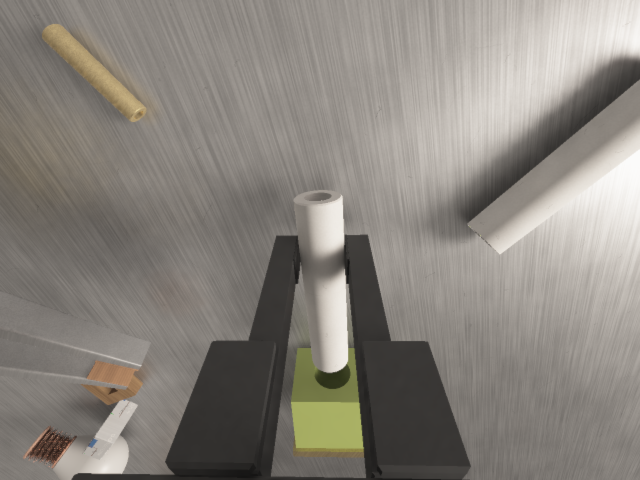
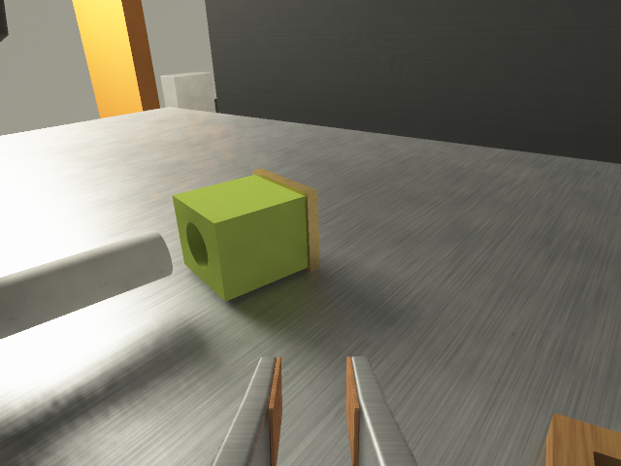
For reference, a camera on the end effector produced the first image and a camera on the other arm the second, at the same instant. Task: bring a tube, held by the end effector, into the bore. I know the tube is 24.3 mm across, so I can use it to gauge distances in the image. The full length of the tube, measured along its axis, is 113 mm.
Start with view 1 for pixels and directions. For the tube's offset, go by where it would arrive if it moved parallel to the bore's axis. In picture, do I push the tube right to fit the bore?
Yes
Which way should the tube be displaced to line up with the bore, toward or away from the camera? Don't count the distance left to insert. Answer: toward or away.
away
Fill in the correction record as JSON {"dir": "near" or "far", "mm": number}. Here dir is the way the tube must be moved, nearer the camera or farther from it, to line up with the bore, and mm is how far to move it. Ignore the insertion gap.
{"dir": "far", "mm": 3}
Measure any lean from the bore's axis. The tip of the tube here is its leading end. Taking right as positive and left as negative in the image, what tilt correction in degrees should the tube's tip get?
-2.7°
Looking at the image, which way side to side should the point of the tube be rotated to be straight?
Left
